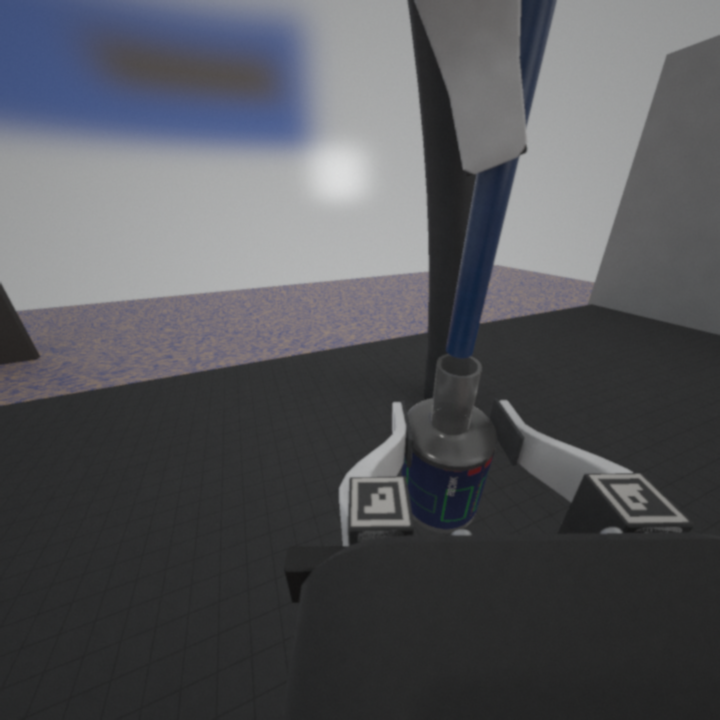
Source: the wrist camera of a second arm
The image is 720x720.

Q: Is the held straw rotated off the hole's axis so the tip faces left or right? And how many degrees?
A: left, 2.3 degrees
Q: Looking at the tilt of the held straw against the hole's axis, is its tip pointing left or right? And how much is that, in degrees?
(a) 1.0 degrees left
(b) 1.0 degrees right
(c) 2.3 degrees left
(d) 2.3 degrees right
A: c
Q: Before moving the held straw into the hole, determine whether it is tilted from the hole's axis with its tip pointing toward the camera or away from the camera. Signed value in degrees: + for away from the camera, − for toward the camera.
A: 0.2
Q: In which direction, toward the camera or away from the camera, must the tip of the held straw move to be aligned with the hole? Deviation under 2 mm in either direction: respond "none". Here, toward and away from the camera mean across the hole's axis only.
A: toward
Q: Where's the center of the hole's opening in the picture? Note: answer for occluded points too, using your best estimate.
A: [458, 364]
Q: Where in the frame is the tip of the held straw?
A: [459, 350]
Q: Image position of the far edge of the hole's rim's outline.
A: [460, 355]
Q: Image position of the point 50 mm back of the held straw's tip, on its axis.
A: [487, 213]
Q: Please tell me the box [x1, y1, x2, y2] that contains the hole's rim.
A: [440, 354, 478, 376]
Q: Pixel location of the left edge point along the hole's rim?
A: [440, 362]
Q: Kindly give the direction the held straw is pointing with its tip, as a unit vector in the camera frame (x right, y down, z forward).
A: [0.02, 0.81, 0.58]
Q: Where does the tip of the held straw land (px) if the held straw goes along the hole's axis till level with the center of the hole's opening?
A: [458, 357]
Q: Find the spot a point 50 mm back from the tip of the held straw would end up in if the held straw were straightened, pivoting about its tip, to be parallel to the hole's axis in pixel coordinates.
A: [480, 212]
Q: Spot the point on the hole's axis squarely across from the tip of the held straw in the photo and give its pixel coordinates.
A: [460, 358]
